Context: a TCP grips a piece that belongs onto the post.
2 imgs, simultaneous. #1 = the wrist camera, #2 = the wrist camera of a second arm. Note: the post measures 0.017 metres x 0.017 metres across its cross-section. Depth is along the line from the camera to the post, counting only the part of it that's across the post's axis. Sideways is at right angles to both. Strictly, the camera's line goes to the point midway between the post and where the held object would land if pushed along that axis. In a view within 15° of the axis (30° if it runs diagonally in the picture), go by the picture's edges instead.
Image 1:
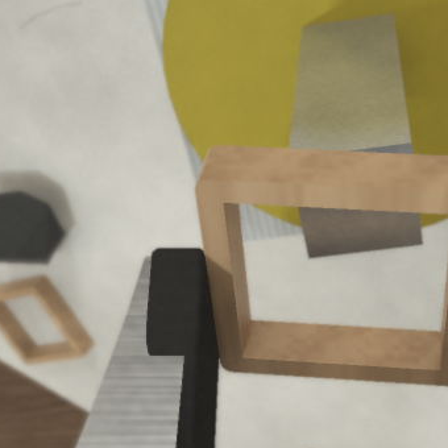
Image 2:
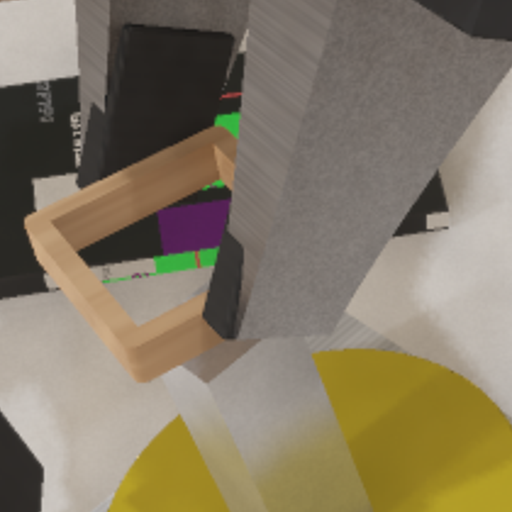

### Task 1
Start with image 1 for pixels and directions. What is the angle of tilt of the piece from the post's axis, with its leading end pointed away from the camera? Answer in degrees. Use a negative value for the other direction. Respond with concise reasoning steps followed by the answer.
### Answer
If it were straight, the piece would be seen about 35° from end-on
It's seen about 42° from end-on
Its rear end leans 42 - 35 = 7° away from the camera, so its leading end points toward the camera
Answer: -7
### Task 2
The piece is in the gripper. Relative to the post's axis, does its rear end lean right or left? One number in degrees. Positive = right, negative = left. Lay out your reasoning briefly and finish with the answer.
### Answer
Leading end at [344, 254]
10 mm back along its center line: [337, 310]
If it were straight, that would be at [345, 303]
The difference has a component of 7.6 px left
At about 8.4 px/mm, that's 7.6 / 8.4 = 0.9 mm
Its rear end leans asin(0.9 / 10) = 5° that way, so its leading end points right
Answer: -5
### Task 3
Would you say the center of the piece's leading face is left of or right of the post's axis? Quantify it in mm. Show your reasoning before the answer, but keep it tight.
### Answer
Leading end at [344, 254], post at [357, 203]
Gap along the axis ≈ 13.7 mm
Pushed straight on, it lands at [344, 198]
Its miss has a component of 12.8 px left
Scale that way ≈ 7.07 px/mm
Offset = 12.8 / 7.07 = 1.8 mm
Answer: left, 1.8 mm
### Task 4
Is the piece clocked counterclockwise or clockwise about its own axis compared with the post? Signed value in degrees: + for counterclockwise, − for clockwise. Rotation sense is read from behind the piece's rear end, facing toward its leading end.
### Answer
-8
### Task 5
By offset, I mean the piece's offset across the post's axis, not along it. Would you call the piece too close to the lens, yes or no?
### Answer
Yes
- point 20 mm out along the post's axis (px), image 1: [359, 289]
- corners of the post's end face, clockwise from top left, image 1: [287, 158], [411, 142], [423, 244], [308, 258]
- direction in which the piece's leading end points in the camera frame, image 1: [0.09, -0.66, 0.75]
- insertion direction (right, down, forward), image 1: [0.00, -0.57, 0.82]
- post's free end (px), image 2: [216, 323]
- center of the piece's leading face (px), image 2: [187, 266]
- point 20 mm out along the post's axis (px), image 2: [171, 224]
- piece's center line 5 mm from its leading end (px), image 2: [180, 240]
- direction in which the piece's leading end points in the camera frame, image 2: [0.08, 0.66, 0.75]
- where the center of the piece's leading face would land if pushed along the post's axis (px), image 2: [217, 333]
